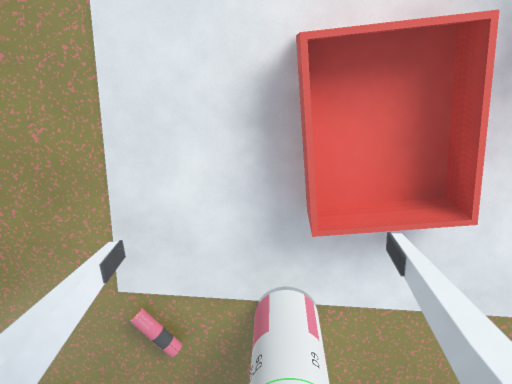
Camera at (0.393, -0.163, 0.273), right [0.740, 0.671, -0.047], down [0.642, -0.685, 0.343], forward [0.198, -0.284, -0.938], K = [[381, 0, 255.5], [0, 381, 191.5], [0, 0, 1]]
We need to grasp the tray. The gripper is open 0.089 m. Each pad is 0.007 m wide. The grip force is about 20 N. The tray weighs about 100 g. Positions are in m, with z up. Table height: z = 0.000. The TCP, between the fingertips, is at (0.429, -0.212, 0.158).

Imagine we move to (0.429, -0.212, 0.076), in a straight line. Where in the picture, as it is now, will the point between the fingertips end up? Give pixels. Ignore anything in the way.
(260, 173)

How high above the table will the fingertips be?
0.076 m

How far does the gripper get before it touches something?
All the way

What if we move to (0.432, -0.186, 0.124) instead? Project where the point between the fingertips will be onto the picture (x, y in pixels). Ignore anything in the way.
(307, 167)

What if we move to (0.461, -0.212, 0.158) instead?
(318, 299)

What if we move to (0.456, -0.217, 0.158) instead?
(298, 300)

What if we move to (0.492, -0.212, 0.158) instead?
(379, 347)

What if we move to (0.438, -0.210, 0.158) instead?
(278, 256)

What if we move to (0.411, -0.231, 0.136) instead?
(191, 220)

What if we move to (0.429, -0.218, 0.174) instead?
(238, 281)

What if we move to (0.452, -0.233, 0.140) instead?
(263, 290)
